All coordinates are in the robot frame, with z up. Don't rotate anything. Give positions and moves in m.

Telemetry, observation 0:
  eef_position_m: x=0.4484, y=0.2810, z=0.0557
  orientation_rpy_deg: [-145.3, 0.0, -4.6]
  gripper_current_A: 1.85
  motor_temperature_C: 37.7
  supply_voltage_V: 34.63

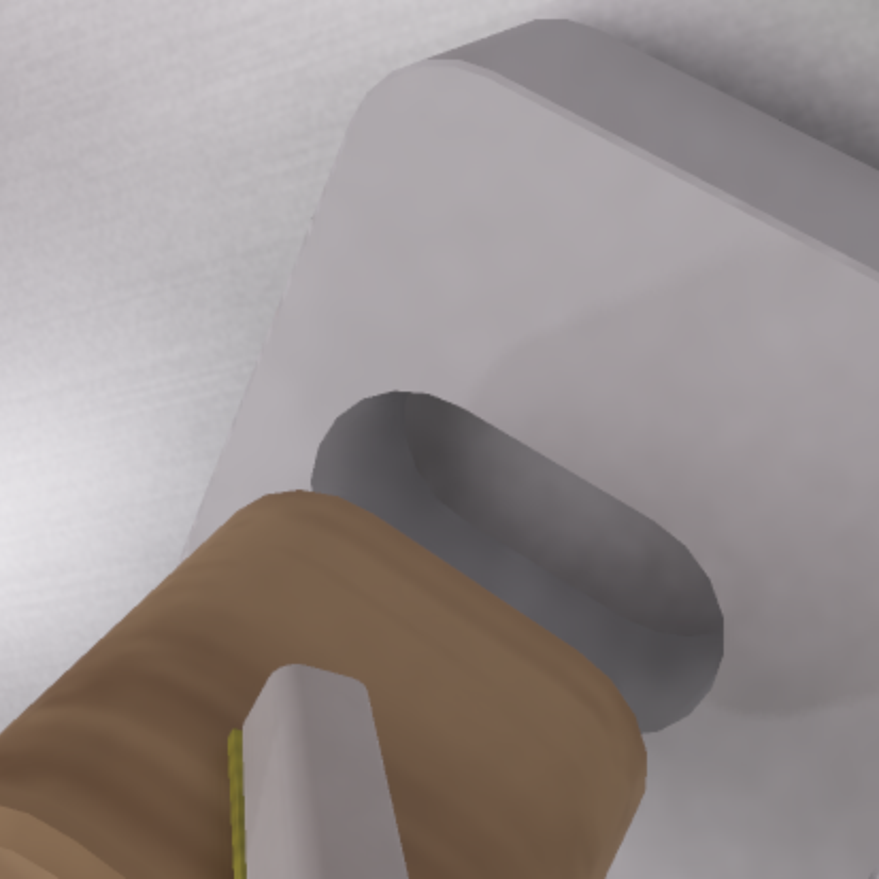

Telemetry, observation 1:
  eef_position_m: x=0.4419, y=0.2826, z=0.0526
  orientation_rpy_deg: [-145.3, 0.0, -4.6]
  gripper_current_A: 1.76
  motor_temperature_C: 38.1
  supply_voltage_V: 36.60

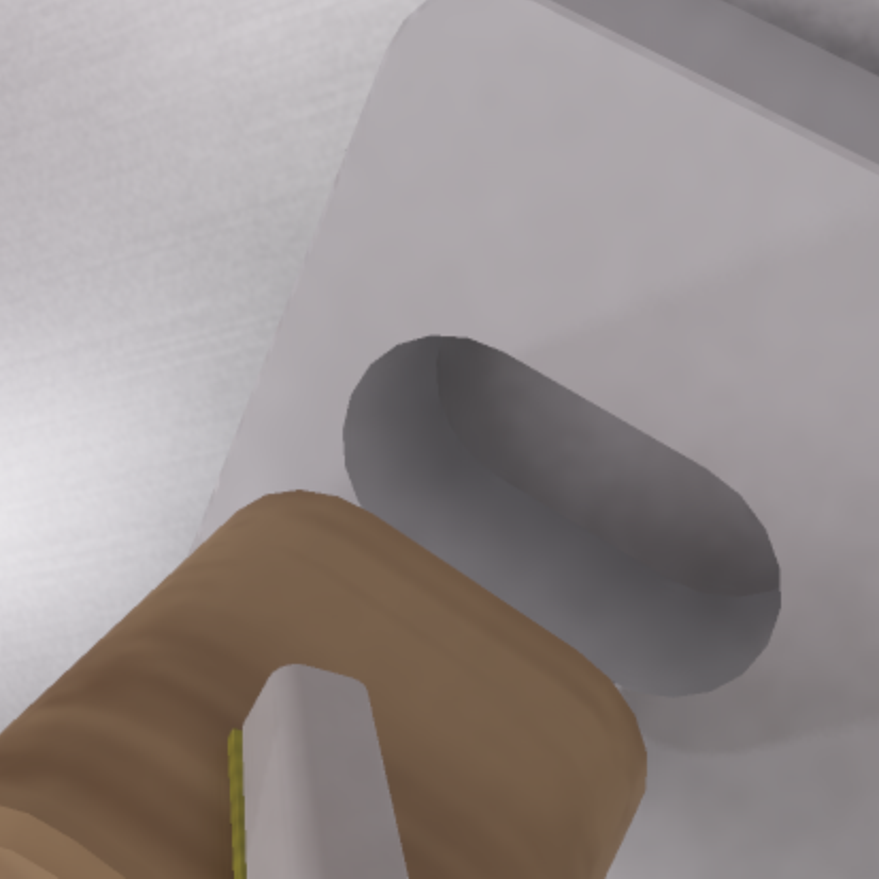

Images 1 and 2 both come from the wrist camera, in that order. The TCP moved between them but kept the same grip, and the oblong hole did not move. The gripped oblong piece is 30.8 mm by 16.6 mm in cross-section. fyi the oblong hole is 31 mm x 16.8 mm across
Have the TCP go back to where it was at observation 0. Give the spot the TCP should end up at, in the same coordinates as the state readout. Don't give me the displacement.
x=0.4484, y=0.2810, z=0.0557
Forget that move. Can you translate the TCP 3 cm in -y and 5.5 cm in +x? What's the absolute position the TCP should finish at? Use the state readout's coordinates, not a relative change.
x=0.4969, y=0.2526, z=0.0526
